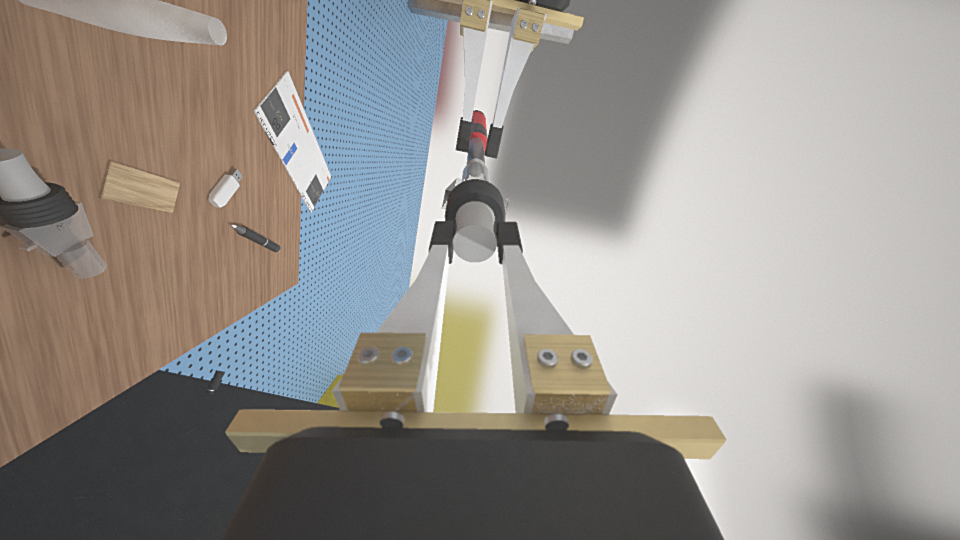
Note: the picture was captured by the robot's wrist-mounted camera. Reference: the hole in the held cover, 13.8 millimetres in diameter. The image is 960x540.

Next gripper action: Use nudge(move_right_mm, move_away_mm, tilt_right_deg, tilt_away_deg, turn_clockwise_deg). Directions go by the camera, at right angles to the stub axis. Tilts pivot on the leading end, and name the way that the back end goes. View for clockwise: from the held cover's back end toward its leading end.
nudge(0.0, 0.0, 0, 0, 0)
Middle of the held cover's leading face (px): [475, 174]
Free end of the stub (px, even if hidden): [475, 168]
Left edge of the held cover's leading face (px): [462, 174]
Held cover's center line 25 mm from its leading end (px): [475, 189]
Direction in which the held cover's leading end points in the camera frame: [0.01, -0.56, 0.83]
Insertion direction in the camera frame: [0.01, -0.56, 0.83]
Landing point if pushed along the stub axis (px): [475, 168]
